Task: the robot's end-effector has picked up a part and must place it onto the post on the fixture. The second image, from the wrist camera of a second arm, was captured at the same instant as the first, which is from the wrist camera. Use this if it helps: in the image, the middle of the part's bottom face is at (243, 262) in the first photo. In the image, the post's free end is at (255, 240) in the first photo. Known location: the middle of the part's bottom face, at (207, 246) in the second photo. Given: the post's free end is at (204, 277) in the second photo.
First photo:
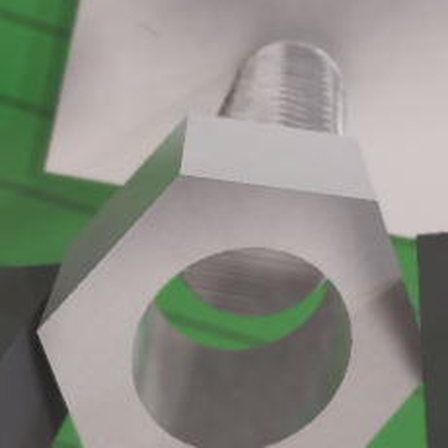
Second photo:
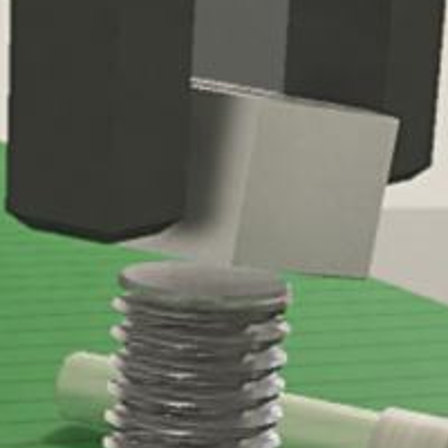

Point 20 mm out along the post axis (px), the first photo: (232, 335)

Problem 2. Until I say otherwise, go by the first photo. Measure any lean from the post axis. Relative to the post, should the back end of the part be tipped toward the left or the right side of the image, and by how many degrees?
Toward the left side, 7 degrees
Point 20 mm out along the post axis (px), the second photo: (219, 93)
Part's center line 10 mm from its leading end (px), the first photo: (243, 311)

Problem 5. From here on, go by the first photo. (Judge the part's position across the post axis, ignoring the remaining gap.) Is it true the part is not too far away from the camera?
No

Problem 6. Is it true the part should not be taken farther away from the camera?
Yes
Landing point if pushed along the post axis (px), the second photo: (204, 279)
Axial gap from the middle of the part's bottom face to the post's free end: 0.37 cm
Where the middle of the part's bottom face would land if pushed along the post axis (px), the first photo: (247, 247)
